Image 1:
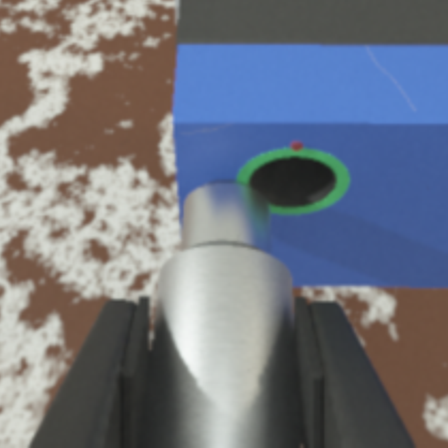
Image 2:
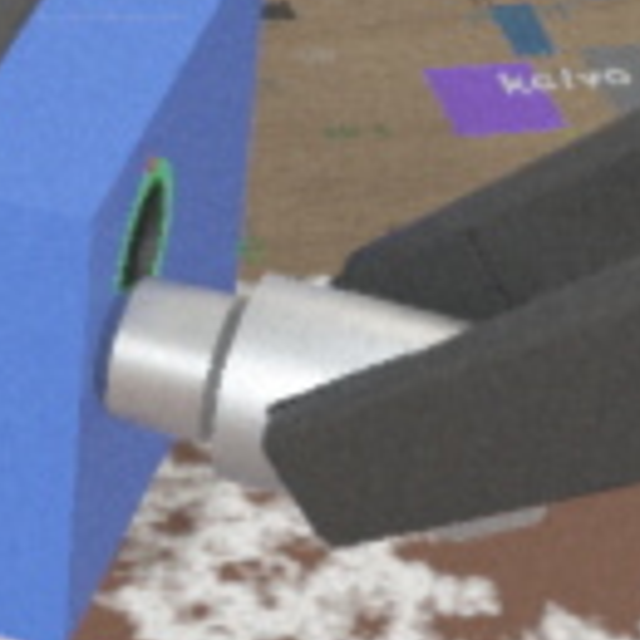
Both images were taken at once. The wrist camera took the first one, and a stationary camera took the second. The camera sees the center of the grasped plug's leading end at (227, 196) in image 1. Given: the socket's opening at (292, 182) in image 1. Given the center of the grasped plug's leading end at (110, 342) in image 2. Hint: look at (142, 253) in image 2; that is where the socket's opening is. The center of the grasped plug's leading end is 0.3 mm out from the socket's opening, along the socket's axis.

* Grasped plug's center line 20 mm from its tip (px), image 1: (224, 321)
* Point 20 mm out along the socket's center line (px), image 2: (335, 295)
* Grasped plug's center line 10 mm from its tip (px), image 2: (206, 366)
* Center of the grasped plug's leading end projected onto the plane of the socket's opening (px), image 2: (107, 341)
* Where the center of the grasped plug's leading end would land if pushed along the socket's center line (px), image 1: (227, 194)
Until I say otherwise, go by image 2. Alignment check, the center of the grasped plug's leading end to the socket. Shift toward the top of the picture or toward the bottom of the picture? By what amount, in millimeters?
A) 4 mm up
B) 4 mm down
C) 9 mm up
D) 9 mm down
C
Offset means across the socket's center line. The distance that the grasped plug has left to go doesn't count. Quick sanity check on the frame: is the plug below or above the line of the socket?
Below
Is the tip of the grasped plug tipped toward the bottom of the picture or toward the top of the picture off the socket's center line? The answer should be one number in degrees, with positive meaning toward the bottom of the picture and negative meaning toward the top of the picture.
-2
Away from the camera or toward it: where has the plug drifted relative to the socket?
Toward it
